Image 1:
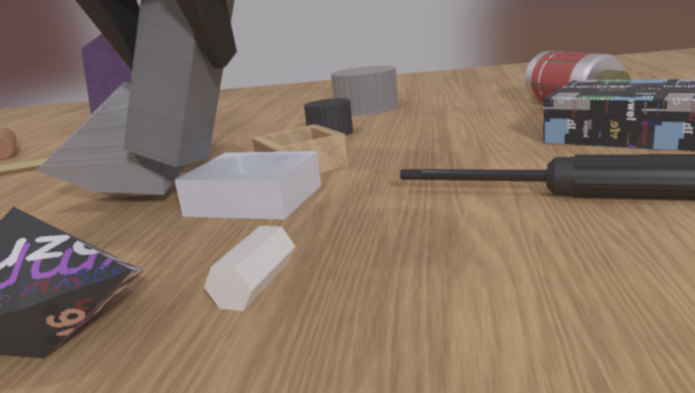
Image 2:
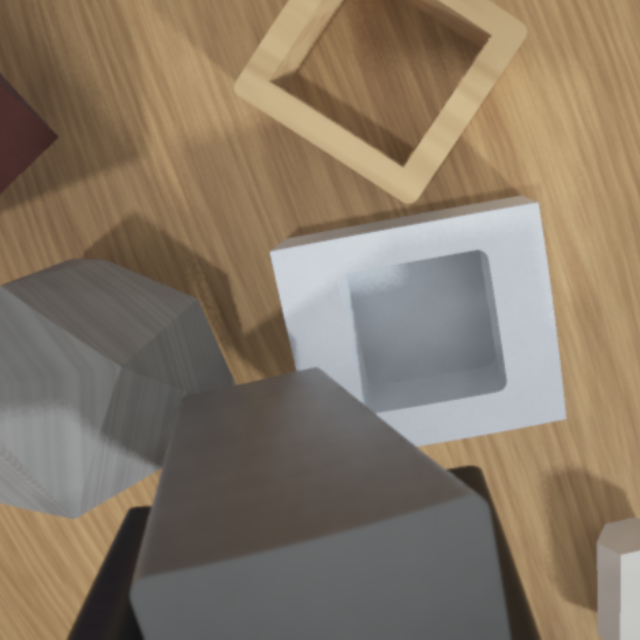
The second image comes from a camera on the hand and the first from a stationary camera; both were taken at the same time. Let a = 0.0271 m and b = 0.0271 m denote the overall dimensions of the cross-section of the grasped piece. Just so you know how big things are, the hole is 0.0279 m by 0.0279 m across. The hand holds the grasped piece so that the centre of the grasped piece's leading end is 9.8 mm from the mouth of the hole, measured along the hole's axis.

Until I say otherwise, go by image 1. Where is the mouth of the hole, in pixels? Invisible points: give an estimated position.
[250, 164]
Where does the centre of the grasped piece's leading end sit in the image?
[167, 153]
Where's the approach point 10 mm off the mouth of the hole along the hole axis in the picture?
[246, 143]
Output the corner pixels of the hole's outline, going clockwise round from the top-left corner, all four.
[207, 173], [238, 156], [290, 155], [264, 173]
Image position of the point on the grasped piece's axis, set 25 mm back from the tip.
[175, 98]
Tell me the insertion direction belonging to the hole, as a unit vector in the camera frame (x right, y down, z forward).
[0.10, 0.93, 0.34]
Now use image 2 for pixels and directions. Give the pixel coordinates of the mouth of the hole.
[424, 334]
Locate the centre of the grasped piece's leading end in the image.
[267, 452]
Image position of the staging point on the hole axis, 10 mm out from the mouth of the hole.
[426, 350]
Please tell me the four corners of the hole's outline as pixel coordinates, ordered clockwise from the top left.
[336, 275], [486, 247], [508, 390], [365, 414]
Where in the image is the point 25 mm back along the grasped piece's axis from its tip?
[280, 493]
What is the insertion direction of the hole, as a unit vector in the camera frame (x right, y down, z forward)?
[0.05, -0.19, 0.98]
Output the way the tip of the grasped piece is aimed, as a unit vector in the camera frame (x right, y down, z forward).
[-0.22, 0.01, 0.97]
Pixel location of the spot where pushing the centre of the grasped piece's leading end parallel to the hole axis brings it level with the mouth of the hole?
[276, 430]
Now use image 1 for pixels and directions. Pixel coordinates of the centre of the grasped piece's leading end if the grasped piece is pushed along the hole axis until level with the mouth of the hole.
[172, 174]
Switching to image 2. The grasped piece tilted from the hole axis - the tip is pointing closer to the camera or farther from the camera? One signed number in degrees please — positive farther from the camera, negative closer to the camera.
14.6
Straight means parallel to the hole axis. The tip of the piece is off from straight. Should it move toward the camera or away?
toward
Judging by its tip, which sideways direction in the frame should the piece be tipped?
Right
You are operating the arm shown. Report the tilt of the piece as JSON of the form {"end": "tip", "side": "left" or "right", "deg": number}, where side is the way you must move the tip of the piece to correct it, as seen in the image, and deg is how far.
{"end": "tip", "side": "right", "deg": 12.8}
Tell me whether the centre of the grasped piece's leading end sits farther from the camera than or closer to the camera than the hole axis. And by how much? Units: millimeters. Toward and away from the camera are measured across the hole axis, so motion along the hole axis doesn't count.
25.8 mm farther
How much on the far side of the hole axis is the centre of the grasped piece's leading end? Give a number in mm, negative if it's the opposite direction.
25.8
